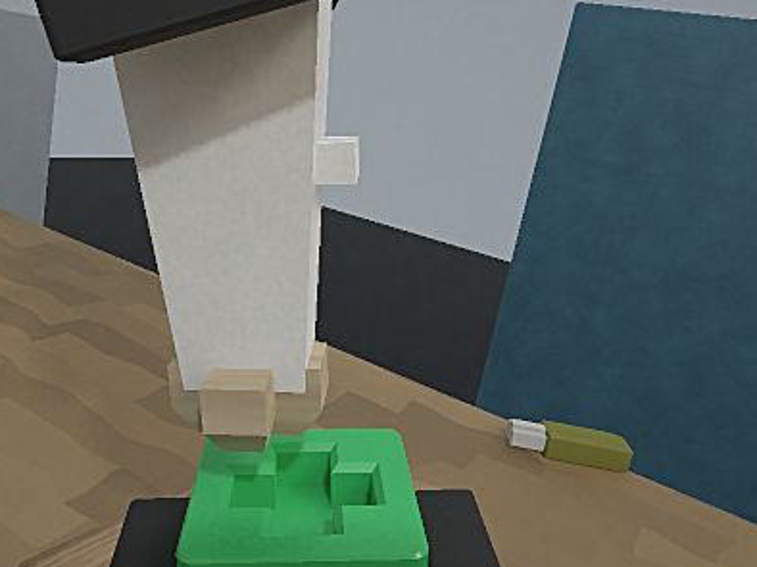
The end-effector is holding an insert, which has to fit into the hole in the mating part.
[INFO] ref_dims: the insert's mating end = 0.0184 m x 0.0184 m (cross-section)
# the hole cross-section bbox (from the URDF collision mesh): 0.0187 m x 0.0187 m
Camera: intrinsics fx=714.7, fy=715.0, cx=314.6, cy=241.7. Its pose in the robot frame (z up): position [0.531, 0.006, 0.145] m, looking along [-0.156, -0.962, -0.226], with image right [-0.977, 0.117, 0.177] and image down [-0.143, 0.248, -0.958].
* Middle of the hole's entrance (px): (302, 483)
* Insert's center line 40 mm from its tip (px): (230, 102)
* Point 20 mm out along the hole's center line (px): (299, 340)
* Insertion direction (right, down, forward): [0.01, 0.97, 0.25]
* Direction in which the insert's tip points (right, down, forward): [0.04, 0.96, 0.28]
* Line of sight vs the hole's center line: 57°
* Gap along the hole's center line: 8.9 mm
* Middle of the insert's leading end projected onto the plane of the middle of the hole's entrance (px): (256, 485)

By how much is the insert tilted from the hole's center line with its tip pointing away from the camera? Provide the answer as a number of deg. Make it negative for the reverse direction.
1

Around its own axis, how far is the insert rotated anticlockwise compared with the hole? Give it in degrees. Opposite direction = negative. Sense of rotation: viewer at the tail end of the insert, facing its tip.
-8

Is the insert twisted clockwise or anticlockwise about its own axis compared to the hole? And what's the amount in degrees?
Clockwise, 8°

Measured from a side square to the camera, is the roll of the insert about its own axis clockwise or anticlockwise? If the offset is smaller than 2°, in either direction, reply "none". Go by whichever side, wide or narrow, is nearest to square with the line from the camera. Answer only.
Clockwise

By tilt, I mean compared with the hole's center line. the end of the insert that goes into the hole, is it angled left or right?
right

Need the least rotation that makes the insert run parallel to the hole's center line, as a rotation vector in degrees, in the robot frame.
[1, -2, 0]

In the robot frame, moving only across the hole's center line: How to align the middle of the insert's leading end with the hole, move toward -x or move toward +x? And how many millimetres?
-x, 5.8 mm

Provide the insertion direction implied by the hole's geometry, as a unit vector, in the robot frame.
[-0.19, 0.00, -0.98]

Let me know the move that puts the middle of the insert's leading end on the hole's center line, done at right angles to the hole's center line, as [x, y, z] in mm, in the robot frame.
[-5.8, 0.5, 1.1]

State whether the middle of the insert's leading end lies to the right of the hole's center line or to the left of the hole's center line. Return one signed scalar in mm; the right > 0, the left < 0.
-6.0

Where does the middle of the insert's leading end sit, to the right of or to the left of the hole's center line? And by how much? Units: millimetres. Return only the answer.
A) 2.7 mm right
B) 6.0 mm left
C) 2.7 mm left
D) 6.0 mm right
B
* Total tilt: 2°
